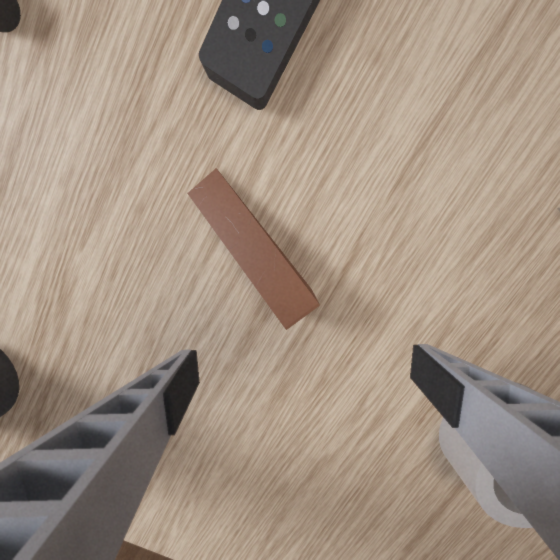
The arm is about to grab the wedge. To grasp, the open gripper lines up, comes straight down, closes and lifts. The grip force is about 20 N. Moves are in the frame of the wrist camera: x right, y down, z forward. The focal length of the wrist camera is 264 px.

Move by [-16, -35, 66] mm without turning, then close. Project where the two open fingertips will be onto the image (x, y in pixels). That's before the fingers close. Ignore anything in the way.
[204, 278] and [335, 276]

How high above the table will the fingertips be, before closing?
45 mm

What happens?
The fingers miss it, and close on air.

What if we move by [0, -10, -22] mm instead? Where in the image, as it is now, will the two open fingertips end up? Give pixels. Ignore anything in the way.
[176, 356] and [444, 350]

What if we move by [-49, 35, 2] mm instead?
[78, 451] and [288, 445]

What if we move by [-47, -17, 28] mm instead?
[121, 315] and [290, 311]

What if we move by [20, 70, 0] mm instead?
[248, 541] and [460, 535]

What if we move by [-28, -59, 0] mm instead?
[127, 217] and [340, 212]

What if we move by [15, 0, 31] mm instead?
[246, 346] and [410, 342]

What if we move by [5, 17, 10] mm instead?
[218, 396] and [411, 391]

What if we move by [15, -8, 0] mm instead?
[235, 345] and [447, 339]
